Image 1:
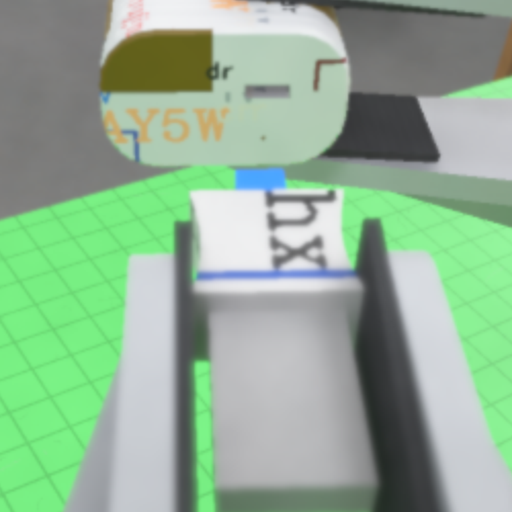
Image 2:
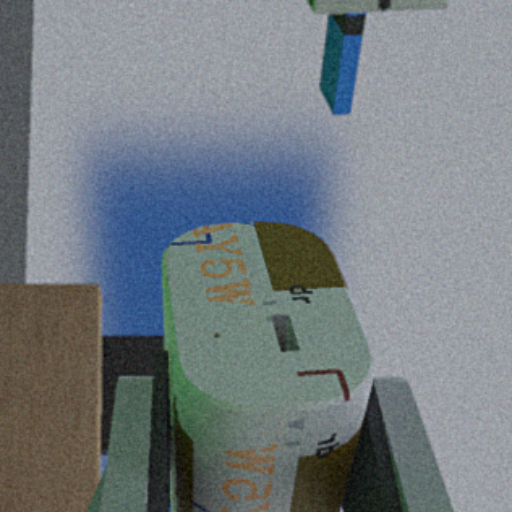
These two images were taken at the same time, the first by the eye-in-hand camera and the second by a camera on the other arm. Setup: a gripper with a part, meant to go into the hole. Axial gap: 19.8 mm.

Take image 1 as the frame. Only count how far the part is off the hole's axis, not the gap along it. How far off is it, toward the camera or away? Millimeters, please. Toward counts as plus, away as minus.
+2.6 mm

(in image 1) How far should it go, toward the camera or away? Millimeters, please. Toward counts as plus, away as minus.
-2.6 mm

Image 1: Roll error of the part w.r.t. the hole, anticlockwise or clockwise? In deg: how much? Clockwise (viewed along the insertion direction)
0°

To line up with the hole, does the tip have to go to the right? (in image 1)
yes
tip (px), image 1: (259, 174)
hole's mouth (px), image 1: (267, 91)
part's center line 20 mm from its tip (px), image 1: (274, 310)
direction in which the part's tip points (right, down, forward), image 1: [-0.03, -0.72, 0.69]
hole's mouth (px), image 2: (285, 332)
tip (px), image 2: (334, 101)
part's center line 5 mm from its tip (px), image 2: (344, 27)
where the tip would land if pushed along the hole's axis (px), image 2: (304, 315)
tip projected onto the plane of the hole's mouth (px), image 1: (248, 74)
